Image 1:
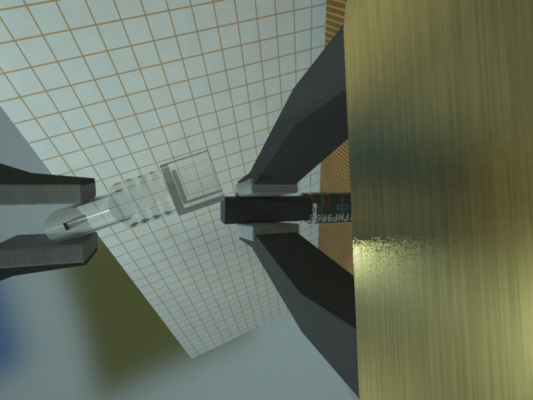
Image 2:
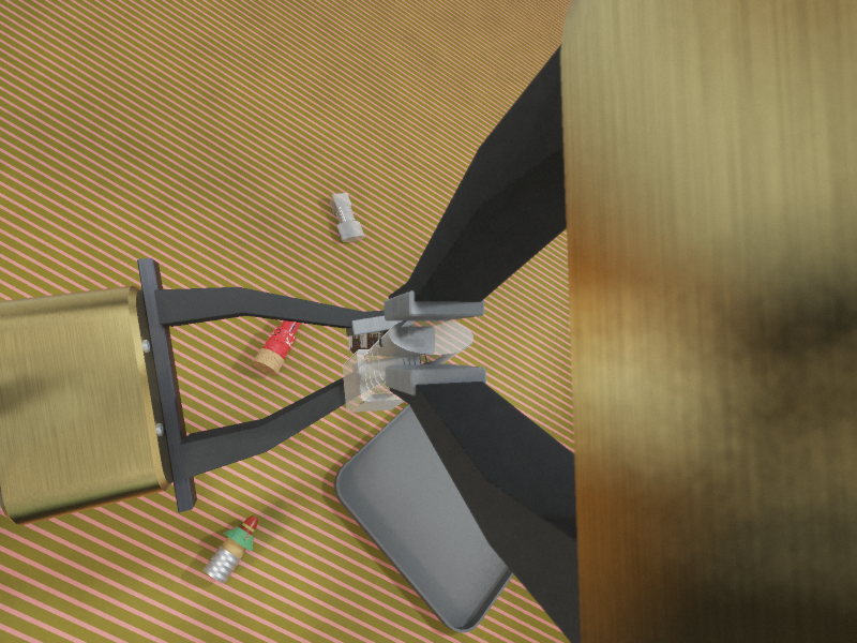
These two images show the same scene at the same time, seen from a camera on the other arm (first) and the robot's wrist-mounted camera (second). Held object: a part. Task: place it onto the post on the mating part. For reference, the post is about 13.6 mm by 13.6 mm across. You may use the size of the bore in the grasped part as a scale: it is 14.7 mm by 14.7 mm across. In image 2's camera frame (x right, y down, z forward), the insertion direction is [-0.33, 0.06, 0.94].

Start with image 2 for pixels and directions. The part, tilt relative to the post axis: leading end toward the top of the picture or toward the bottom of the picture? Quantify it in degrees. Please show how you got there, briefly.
Leading end at (367, 387)
50 mm back along its center line: (416, 349)
If it were straight, that would be at (398, 399)
The difference has a component of 51.6 px toward the top of the picture
At about 2.93 px/mm, that's 51.6 / 2.93 = 17.6 mm
Its back end leans asin(17.6 / 50) = 21° that way, so its leading end points toward the bottom of the picture
So: 21° down
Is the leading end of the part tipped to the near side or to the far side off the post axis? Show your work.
Leading end at (367, 387)
50 mm back along its center line: (416, 349)
If it were straight, that would be at (398, 399)
The difference has a component of 13.9 px to the far side
At about 2.78 px/mm, that's 13.9 / 2.78 = 5.0 mm
Its back end leans asin(5.0 / 50) = 6° that way, so its leading end points to the near side
So: near side
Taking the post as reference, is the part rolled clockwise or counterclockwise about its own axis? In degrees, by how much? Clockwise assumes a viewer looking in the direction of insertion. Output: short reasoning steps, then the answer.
Across its leading end, its midline runs from (365, 363) to (370, 411)
Matched to the post, that would run from (365, 363) to (370, 411)
So it's rolled about 0°
So: 0°
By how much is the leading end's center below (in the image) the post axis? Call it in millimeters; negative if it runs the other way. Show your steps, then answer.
Leading end at (367, 387), post at (421, 340)
Gap along the axis ≈ 7.7 mm
Pushed straight on, it lands at (364, 385)
Its miss has a component of 52.1 px toward the bottom of the picture
Scale that way ≈ 2.18 px/mm
Offset = 52.1 / 2.18 = 23.9 mm
So: 23.9
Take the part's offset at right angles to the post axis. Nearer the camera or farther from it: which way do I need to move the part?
Farther from it.
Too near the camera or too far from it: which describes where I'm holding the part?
Too near the camera.
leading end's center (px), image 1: (216, 174)
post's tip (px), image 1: (222, 210)
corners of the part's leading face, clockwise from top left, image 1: (207, 149), (208, 150), (224, 194), (225, 200)
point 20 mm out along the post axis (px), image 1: (183, 211)
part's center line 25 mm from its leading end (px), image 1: (159, 192)
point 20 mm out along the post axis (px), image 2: (435, 340)
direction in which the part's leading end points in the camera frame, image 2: [-0.44, 0.38, 0.81]
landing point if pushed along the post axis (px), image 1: (234, 174)
